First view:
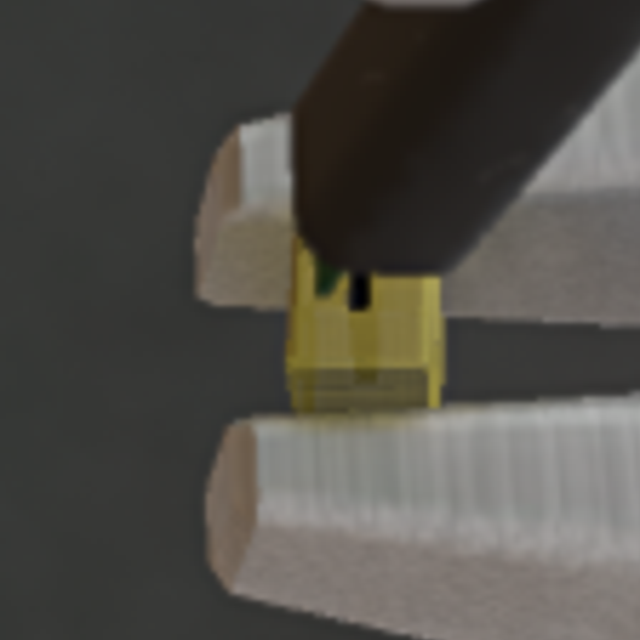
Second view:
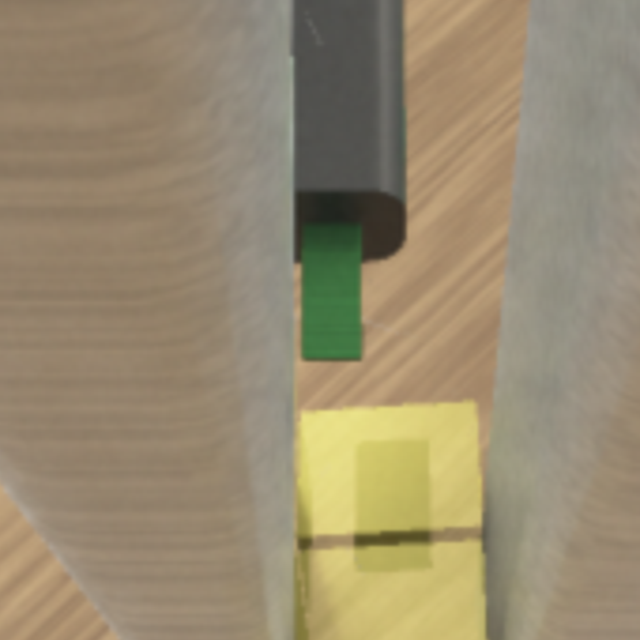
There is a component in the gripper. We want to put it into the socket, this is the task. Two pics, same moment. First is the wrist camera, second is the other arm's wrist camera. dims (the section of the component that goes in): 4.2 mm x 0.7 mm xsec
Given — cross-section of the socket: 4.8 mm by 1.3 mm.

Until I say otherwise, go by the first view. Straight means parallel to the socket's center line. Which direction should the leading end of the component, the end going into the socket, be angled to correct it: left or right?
right
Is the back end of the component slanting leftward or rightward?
It slants rightward.
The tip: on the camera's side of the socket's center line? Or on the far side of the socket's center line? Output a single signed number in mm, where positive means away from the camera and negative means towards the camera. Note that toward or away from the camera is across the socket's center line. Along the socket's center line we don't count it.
-3.9
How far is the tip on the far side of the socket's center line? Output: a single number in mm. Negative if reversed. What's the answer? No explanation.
-3.9
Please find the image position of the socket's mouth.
[360, 271]
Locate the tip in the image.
[319, 262]
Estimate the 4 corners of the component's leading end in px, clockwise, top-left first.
[310, 225], [324, 226], [327, 299], [314, 298]
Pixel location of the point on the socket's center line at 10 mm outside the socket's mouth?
[351, 195]
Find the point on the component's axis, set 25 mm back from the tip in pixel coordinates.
[478, 51]
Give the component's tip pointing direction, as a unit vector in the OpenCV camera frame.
[-0.33, 0.49, 0.81]
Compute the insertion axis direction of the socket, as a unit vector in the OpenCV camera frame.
[0.01, 0.51, 0.86]
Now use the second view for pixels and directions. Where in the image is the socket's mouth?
[392, 447]
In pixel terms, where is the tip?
[332, 359]
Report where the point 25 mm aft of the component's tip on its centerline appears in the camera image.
[331, 55]
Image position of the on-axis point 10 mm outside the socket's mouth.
[391, 346]
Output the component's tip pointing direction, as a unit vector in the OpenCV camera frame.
[0.00, 0.93, -0.36]
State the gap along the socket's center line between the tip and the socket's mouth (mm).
10.7 mm
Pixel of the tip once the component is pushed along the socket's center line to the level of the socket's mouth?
[329, 467]
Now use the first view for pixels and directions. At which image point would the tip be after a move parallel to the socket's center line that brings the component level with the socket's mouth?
[330, 341]
